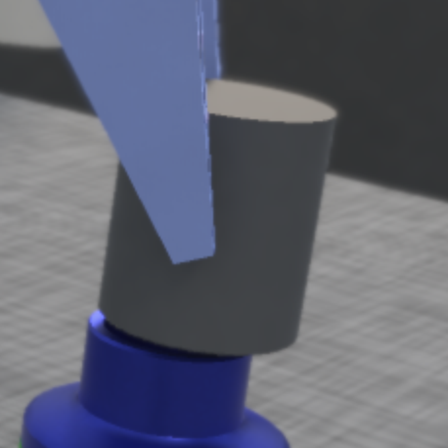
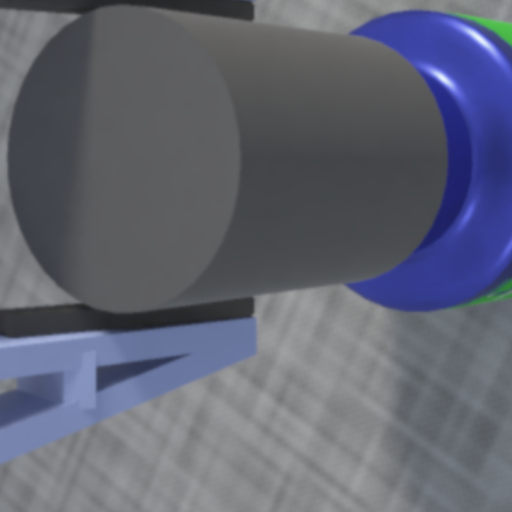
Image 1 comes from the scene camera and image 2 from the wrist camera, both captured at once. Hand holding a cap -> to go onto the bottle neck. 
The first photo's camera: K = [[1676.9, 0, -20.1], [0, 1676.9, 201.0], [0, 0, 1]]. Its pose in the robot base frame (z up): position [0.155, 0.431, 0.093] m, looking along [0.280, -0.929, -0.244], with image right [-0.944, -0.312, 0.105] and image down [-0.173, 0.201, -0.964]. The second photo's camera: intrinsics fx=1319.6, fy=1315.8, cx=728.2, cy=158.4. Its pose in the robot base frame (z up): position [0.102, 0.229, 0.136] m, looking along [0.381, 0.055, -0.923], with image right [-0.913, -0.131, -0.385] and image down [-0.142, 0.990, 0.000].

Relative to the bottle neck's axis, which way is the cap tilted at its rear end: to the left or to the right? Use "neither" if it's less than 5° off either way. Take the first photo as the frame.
neither

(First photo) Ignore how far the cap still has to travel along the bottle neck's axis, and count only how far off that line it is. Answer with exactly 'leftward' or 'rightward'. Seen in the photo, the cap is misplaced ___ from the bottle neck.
rightward

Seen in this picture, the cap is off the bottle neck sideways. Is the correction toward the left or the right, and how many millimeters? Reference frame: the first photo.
Toward the left, 2.9 mm
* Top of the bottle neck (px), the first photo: x=170, y=330
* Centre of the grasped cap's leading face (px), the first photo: x=196, y=321
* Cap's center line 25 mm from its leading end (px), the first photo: x=229, y=116
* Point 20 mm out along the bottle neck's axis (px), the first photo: x=193, y=167
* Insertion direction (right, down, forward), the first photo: [-0.10, 0.96, 0.24]
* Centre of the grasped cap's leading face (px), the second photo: x=344, y=158
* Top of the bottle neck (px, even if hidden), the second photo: x=330, y=161
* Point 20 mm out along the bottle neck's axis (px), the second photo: x=173, y=161
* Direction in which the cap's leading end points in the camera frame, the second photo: [0.37, 0.00, 0.93]
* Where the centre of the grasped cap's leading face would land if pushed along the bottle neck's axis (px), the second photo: x=354, y=158
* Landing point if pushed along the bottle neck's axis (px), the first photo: x=195, y=333
